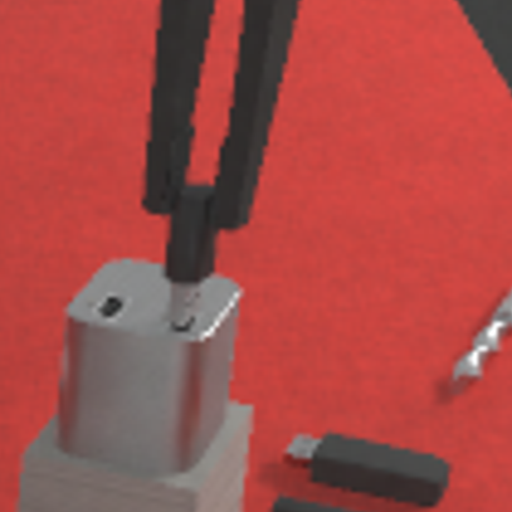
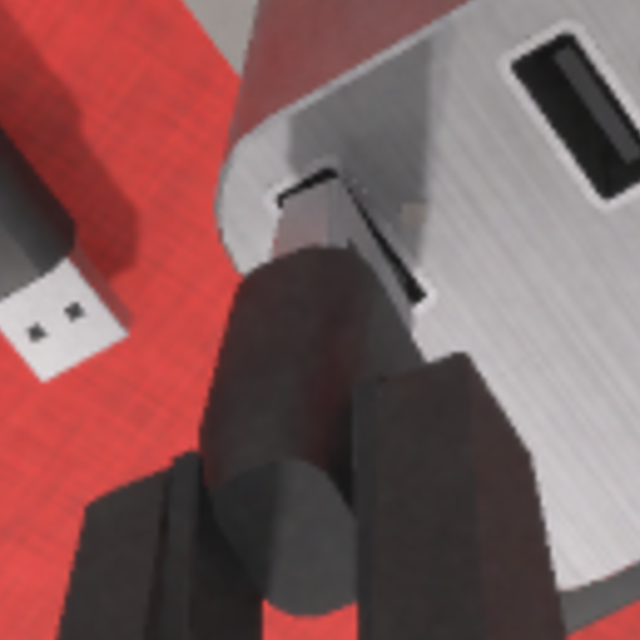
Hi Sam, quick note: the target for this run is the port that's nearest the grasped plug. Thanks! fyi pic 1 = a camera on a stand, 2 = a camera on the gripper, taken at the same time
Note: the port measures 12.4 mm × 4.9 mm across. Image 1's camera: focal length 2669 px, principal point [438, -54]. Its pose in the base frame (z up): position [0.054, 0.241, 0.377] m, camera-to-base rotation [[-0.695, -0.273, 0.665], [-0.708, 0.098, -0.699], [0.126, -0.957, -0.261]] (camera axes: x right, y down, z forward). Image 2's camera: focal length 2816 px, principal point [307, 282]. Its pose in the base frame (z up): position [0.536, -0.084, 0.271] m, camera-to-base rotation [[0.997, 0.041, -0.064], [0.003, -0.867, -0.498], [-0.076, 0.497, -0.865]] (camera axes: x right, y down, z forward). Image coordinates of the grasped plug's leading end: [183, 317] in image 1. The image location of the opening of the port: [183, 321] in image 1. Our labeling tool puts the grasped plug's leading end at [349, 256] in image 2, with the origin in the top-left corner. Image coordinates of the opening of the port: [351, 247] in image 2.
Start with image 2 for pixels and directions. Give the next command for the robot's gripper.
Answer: Roll the grasped plug 7° counterclockwise, as seen from its tail end. Then slide it straight in.
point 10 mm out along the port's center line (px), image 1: [187, 285]
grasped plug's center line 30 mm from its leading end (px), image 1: [196, 209]
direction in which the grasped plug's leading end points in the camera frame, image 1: [-0.13, 0.95, 0.29]
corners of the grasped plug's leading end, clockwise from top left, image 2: [281, 198], [339, 174], [417, 314], [359, 336]
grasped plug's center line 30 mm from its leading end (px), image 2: [305, 492]
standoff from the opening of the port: 1.2 mm
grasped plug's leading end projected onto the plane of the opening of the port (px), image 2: [351, 248]
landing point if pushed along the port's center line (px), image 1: [183, 321]
